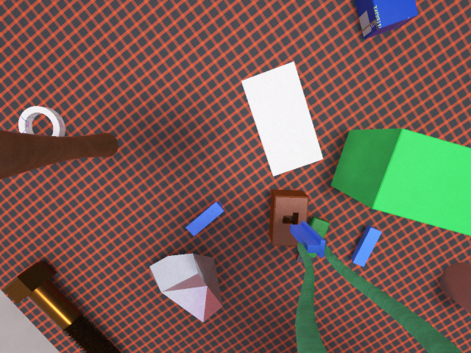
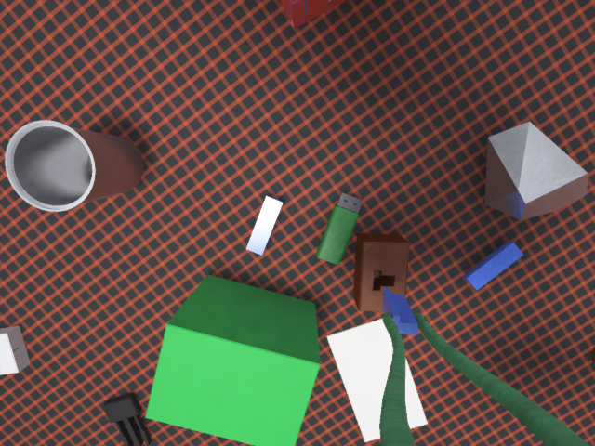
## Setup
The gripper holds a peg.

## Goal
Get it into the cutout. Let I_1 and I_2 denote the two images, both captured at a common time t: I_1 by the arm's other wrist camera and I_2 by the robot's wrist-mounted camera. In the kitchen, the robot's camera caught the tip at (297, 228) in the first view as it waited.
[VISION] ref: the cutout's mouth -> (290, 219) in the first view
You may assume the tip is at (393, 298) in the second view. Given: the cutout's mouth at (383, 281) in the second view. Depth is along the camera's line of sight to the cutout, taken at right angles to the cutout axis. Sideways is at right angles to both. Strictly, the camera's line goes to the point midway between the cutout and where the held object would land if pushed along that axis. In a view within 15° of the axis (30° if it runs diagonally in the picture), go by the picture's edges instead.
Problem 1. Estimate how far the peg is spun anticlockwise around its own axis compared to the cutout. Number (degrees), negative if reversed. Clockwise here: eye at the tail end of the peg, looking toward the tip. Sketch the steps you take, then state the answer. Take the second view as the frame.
Across its tip, its midline runs from (382, 297) to (403, 299)
Matched to the cutout, that would run from (382, 297) to (403, 299)
So it's rolled about 0°
Answer: 0
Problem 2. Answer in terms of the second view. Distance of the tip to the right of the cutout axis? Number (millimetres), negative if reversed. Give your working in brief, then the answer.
Tip at (393, 298), cutout at (383, 281)
Gap along the axis ≈ 23.3 mm
Pushed straight in, it lands at (383, 283)
Its miss has a component of 0.3 px to the left
Scale that way ≈ 1.7 px/mm
Offset = 0.3 / 1.7 = 0.2 mm
Answer: -0.2
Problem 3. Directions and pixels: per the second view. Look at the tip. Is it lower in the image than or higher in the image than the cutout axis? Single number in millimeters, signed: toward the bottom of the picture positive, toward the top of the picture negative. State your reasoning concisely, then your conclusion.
Tip at (393, 298), cutout at (383, 281)
Gap along the axis ≈ 23.3 mm
Pushed straight in, it lands at (383, 283)
Its miss has a component of 2.7 px toward the bottom of the picture
Scale that way ≈ 1.63 px/mm
Offset = 2.7 / 1.63 = 1.7 mm
Answer: 1.7
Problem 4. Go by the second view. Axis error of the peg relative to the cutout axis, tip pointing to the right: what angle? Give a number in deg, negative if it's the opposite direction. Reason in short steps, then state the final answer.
Tip at (393, 298)
30 mm back along its center line: (402, 323)
If it were straight, that would be at (409, 323)
The difference has a component of 6.9 px to the left
At about 2.25 px/mm, that's 6.9 / 2.25 = 3.1 mm
Its tail end leans asin(3.1 / 30) = 6° that way, so its tip points to the right
Answer: 6
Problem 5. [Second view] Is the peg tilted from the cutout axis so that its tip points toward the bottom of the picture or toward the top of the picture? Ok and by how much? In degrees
0°
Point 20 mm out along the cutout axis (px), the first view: (295, 228)
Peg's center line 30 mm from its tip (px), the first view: (312, 245)
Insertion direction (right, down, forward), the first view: [0.01, -0.17, 0.99]
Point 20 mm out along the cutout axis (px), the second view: (392, 293)
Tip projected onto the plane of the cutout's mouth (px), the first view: (290, 217)
